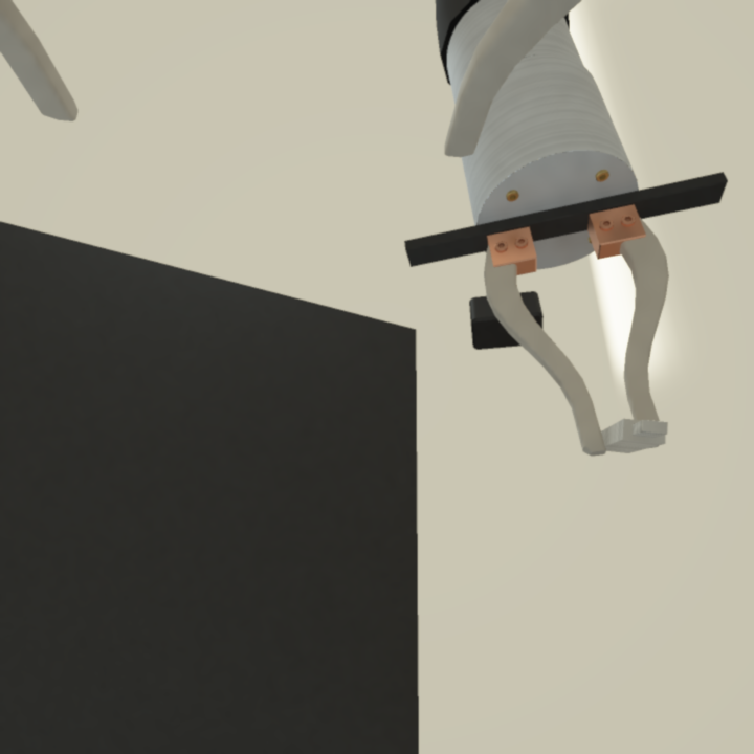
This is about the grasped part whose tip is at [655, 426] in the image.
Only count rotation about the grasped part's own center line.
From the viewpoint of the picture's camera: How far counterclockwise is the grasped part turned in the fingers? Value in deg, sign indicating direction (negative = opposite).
-15
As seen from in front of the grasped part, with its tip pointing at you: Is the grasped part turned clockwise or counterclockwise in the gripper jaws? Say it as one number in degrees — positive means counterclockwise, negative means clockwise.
-15
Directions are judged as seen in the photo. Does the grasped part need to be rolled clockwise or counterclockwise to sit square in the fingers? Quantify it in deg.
15° counterclockwise
